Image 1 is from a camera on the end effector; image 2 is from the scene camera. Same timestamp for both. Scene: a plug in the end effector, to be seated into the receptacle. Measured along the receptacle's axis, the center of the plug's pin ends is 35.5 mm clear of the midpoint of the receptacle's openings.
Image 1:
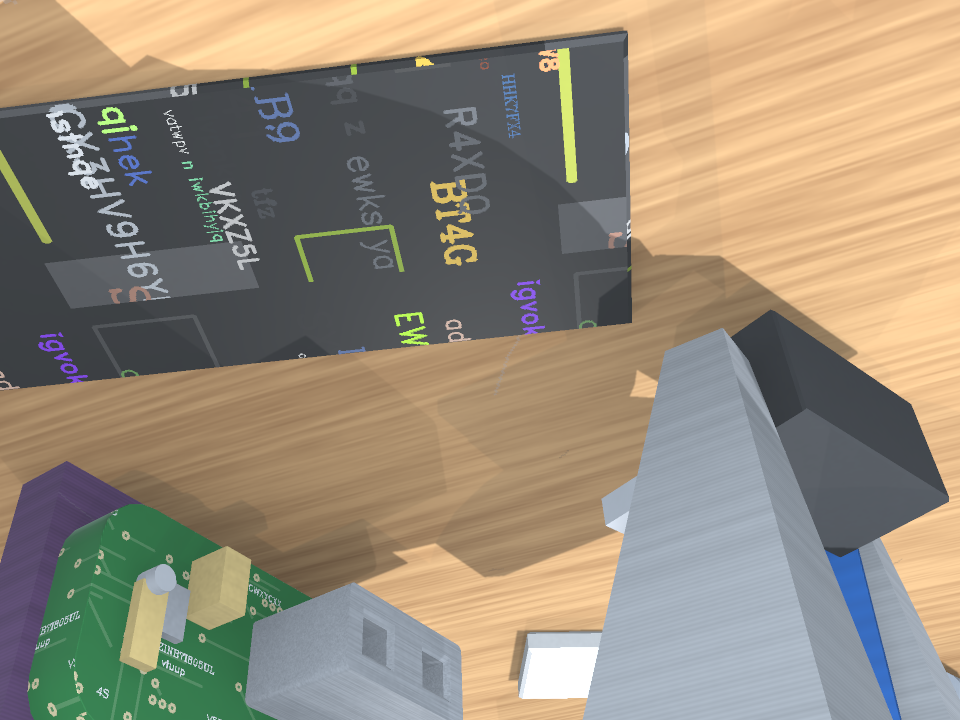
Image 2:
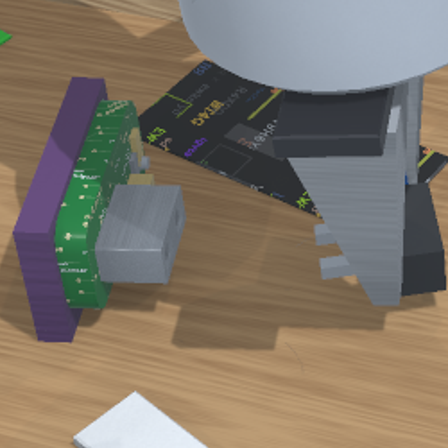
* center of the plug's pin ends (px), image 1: (650, 533)
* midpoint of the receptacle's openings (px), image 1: (408, 656)
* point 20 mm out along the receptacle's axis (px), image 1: (541, 608)
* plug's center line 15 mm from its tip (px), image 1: (751, 473)
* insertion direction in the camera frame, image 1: [-0.82, 0.40, 0.41]
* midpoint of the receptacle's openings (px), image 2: (173, 234)
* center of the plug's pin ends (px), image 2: (318, 252)
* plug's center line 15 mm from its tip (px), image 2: (378, 243)
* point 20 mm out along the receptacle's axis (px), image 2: (253, 236)
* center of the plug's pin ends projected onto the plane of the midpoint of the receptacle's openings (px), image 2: (176, 247)
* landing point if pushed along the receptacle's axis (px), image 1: (409, 624)
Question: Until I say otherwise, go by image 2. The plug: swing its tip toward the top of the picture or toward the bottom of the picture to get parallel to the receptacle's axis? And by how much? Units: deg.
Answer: 9 deg up
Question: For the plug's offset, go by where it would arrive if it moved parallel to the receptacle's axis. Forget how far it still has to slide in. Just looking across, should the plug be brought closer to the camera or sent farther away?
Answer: closer
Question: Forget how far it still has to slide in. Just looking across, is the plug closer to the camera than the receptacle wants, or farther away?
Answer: farther away
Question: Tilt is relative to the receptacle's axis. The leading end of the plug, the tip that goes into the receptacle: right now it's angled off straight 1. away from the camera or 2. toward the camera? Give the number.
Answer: 2
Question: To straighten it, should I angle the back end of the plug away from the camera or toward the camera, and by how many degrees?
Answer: Toward the camera, 11 degrees
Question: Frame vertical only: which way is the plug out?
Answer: Toward the bottom
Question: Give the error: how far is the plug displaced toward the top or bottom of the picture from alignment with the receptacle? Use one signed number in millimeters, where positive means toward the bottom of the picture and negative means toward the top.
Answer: +3.3 mm
